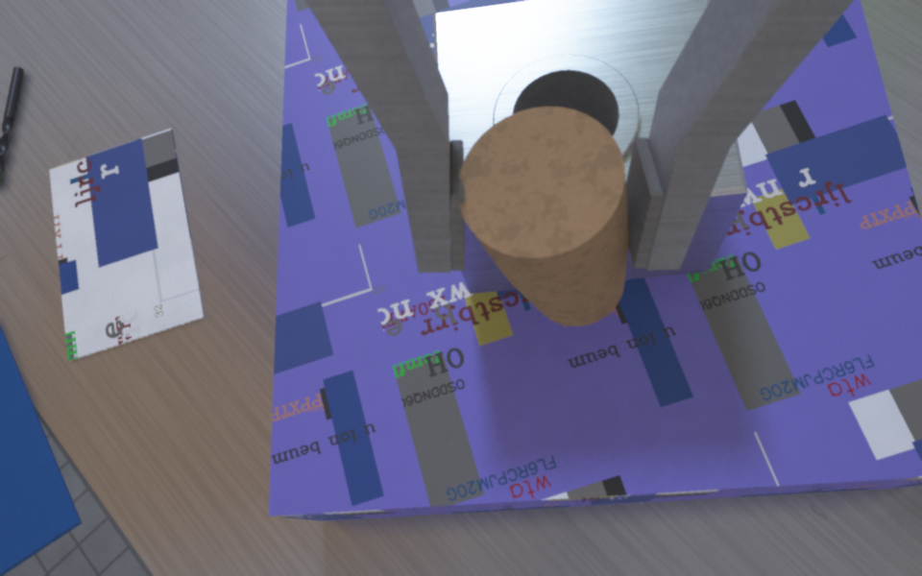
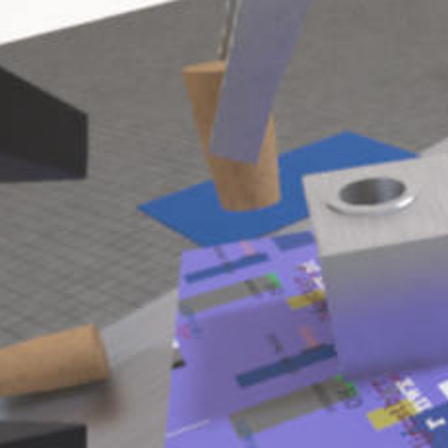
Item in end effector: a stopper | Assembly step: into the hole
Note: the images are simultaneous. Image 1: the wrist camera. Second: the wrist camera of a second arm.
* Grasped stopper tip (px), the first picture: (576, 281)
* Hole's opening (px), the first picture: (565, 115)
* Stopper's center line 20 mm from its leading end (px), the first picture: (562, 244)
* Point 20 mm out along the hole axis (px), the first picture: (564, 61)
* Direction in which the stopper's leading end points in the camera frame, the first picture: [0.27, 0.33, 0.91]
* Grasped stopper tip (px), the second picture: (251, 202)
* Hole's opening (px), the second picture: (371, 191)
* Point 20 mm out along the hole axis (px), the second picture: (364, 137)
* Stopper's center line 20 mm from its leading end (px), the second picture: (239, 144)
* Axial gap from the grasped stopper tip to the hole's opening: 2.5 mm
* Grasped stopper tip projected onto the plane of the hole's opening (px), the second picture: (252, 208)
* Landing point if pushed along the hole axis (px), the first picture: (576, 285)

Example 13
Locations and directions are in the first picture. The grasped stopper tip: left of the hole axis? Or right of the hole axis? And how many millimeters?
2.5 mm right

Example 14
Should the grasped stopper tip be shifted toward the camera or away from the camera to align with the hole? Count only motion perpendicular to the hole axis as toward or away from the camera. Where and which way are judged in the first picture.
Away

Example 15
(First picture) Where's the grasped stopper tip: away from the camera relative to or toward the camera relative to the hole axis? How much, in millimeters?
41.2 mm toward

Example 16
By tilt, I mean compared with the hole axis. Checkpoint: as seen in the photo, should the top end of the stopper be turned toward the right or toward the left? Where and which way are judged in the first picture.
right

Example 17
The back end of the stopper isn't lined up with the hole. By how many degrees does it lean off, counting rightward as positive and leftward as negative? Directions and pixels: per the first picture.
-8°

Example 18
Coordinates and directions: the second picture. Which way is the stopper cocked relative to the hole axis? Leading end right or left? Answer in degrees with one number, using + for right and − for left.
-1
